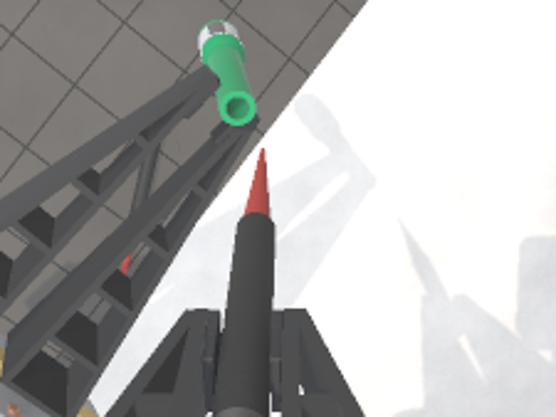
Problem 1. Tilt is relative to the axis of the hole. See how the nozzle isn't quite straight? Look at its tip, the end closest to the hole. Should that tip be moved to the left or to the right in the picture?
Left
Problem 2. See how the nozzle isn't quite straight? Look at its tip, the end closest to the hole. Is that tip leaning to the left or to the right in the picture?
Right
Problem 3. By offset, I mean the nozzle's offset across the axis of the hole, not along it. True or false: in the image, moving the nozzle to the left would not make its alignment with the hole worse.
True
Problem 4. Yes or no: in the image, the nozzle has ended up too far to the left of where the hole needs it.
No
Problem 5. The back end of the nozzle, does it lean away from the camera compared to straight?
No
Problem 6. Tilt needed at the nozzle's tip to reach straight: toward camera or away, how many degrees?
Toward, 4.3°
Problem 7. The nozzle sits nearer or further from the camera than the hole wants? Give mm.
Further, 3.7 mm.
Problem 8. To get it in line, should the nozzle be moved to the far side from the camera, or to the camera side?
To the camera side, 3.7 mm.
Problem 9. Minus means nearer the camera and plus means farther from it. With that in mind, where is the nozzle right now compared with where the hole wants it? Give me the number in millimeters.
+3.7 mm
